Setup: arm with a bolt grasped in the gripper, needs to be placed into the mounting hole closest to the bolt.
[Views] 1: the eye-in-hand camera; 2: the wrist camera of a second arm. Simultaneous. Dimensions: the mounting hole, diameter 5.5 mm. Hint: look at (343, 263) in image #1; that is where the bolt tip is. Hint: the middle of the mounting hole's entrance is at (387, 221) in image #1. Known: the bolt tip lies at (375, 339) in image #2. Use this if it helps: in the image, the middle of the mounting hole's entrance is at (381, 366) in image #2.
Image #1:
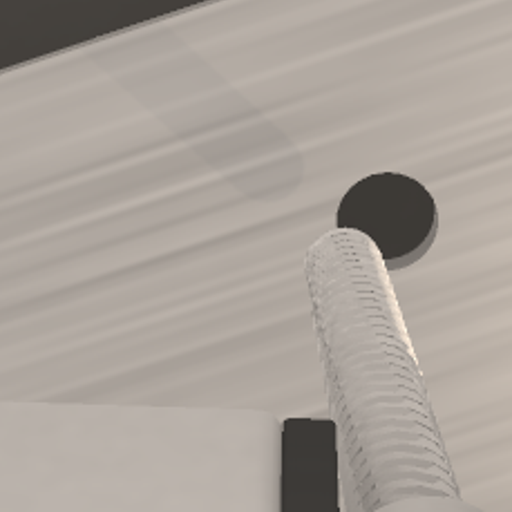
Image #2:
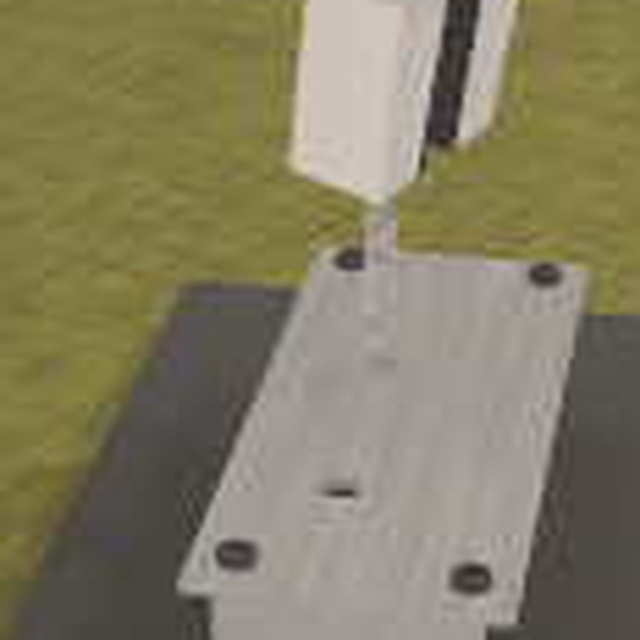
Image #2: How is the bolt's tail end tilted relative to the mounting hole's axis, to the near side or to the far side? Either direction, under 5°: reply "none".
none
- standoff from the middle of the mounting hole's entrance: 5.1 mm
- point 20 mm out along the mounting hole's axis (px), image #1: (428, 392)
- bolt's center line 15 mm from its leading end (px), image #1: (378, 403)
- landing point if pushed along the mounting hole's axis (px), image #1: (338, 228)
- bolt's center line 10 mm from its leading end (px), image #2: (379, 266)

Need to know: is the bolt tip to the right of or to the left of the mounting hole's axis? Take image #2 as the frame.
left
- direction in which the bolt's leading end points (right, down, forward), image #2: [-0.01, 0.87, 0.50]
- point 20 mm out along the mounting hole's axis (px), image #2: (385, 223)
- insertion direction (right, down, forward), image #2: [0.01, 0.85, 0.53]

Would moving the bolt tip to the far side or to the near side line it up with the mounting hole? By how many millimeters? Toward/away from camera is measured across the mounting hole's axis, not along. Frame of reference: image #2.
2.5 mm to the far side

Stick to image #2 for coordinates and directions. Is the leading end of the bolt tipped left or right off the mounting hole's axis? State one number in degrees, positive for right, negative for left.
-1

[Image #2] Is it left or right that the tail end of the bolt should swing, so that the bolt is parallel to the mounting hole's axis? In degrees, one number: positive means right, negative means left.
-1
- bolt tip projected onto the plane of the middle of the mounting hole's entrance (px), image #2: (374, 375)

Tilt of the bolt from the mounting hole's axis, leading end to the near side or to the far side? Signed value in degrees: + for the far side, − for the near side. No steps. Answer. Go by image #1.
-1
